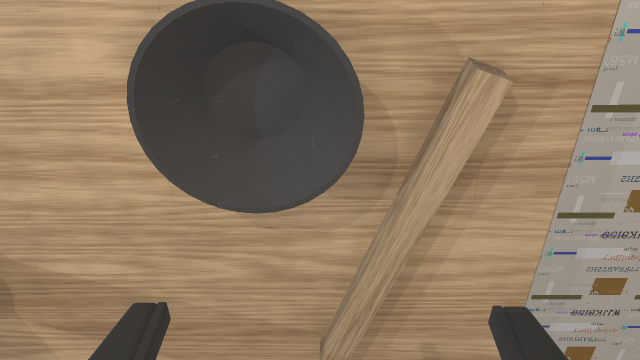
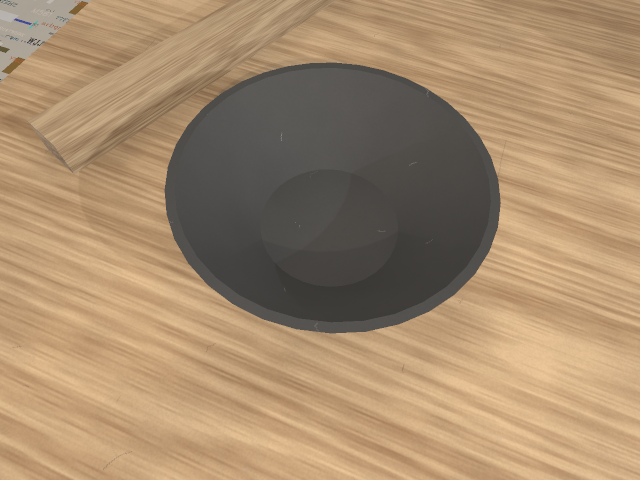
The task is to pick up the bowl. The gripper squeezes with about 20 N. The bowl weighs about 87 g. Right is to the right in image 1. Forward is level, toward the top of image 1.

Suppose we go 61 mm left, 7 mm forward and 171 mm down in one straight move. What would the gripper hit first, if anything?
The bowl
